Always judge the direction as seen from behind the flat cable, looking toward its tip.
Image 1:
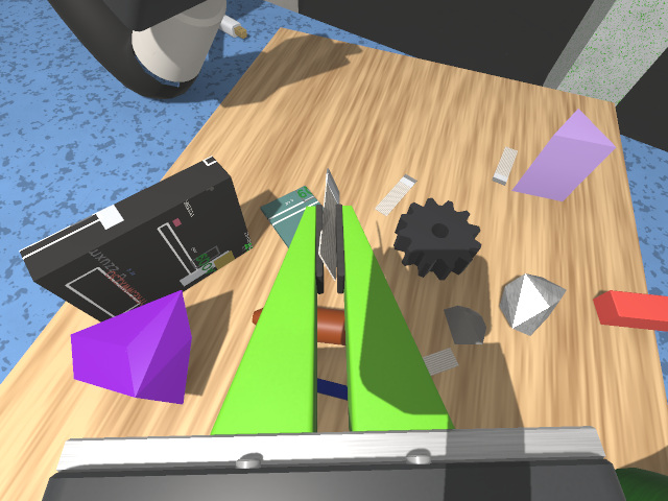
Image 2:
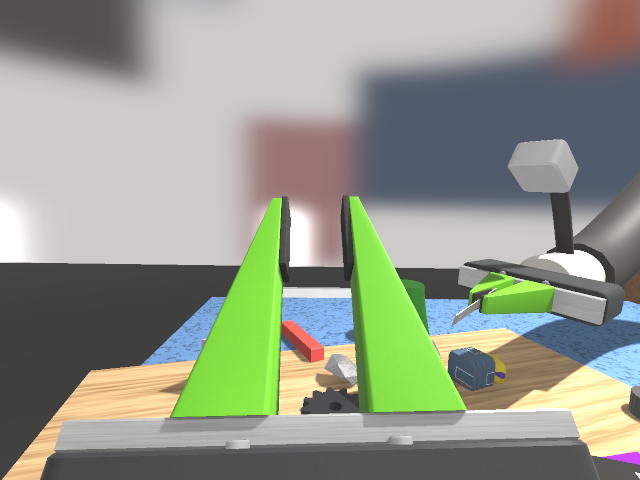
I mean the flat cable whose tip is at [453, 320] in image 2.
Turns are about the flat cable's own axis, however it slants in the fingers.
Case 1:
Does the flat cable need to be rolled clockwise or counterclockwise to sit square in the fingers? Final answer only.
Clockwise
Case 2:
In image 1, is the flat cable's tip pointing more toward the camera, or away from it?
Away
